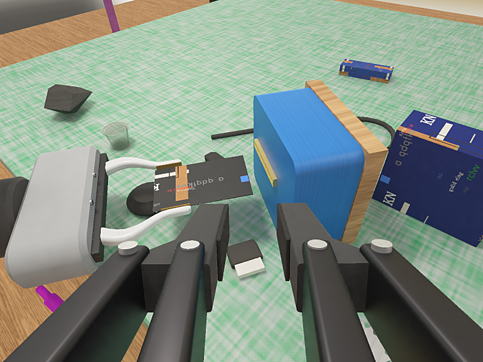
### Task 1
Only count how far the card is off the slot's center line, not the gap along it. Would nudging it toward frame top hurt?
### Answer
No
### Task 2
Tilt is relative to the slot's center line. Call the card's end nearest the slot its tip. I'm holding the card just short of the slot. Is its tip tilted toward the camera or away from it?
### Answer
Toward the camera.
